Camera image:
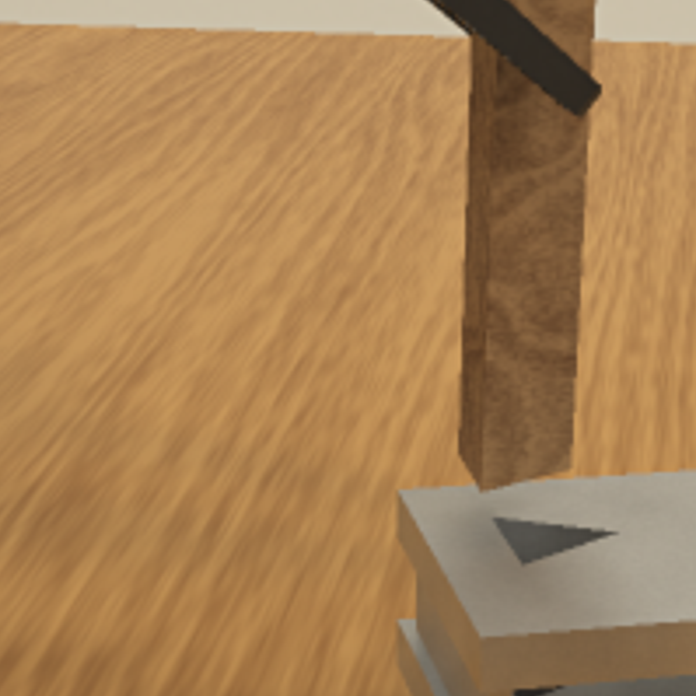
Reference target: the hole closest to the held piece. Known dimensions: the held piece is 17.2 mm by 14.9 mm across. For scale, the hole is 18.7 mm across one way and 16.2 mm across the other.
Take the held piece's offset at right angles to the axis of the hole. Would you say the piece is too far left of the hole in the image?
Yes
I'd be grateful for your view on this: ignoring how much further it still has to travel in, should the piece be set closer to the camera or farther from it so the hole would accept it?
closer
